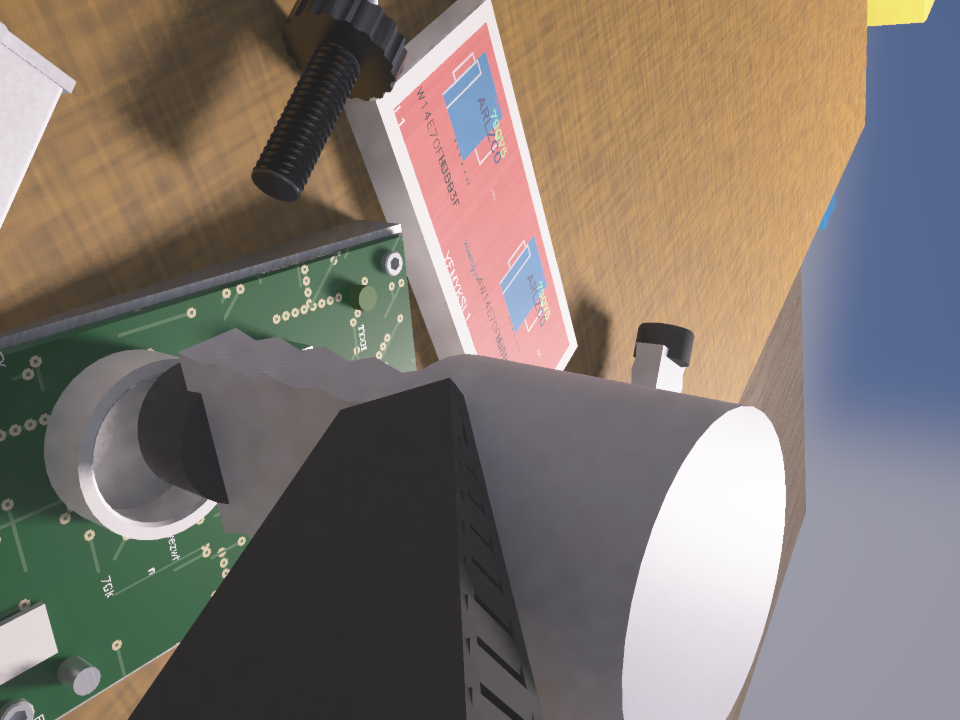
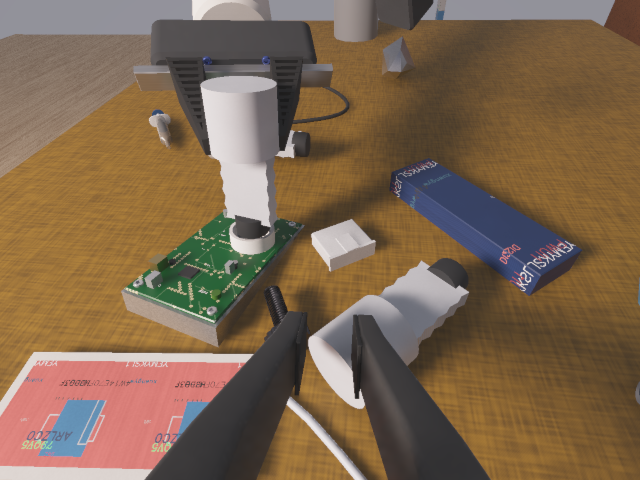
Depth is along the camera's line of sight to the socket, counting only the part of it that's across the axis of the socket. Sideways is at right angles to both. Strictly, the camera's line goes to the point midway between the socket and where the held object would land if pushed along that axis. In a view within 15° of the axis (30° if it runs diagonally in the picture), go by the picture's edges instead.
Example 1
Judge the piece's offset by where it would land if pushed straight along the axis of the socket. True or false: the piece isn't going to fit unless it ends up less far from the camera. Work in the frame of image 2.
False
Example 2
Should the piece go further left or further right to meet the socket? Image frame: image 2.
left
